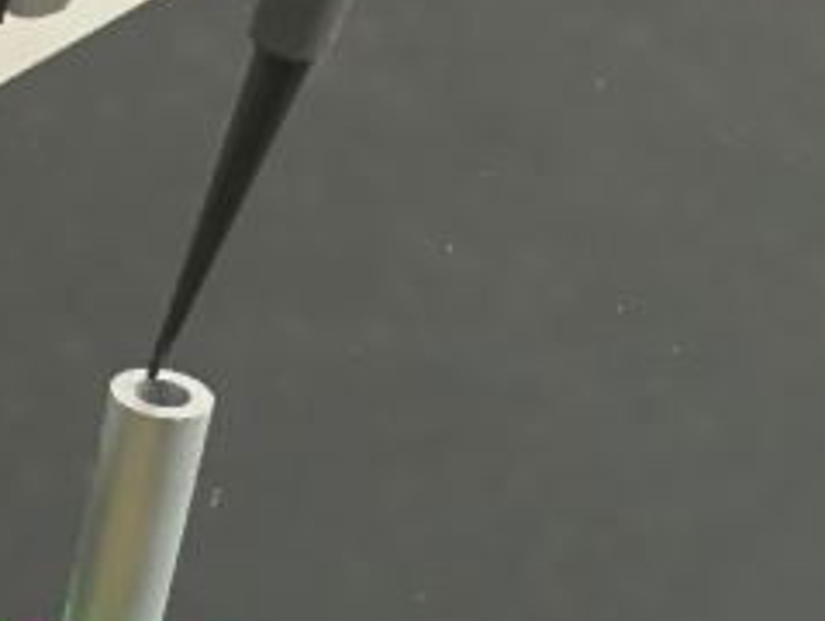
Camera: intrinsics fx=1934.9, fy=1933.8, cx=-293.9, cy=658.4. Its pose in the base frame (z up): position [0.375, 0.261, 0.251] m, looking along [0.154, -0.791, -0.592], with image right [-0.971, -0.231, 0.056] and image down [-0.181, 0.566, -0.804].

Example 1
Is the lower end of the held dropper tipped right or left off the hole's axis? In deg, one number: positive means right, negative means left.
-9

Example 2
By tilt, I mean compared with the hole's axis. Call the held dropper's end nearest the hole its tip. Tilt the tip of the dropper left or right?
Right

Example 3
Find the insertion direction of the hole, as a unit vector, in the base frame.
[0.00, 0.00, -1.00]

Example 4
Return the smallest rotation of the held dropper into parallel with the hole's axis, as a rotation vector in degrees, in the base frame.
[2, 9, 0]

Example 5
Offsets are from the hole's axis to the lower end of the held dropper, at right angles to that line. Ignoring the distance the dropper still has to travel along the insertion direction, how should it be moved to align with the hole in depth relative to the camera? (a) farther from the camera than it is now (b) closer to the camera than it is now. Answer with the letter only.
b

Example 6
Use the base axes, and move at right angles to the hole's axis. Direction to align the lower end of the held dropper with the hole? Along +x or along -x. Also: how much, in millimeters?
-x, 2 mm

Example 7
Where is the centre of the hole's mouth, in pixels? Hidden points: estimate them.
[162, 393]

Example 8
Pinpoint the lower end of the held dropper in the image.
[150, 377]

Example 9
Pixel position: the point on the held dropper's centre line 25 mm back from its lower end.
[212, 225]

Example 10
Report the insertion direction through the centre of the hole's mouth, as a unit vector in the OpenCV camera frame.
[-0.06, 0.80, 0.59]

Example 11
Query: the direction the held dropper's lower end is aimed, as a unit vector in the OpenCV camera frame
[-0.19, 0.75, 0.64]

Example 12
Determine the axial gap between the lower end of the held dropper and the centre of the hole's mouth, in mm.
1 mm

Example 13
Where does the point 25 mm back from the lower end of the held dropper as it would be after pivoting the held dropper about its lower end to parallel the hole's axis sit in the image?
[185, 217]

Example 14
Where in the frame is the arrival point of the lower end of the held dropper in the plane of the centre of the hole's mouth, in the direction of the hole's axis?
[149, 384]
